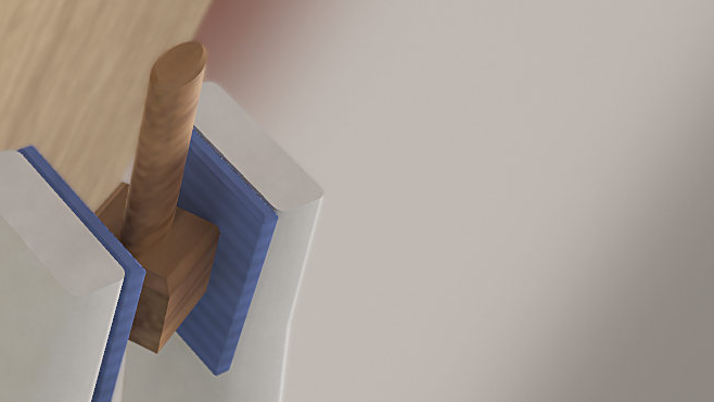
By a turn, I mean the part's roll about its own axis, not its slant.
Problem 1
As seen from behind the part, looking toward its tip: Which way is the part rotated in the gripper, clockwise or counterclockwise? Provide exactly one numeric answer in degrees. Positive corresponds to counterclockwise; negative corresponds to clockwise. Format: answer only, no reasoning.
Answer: -24.9
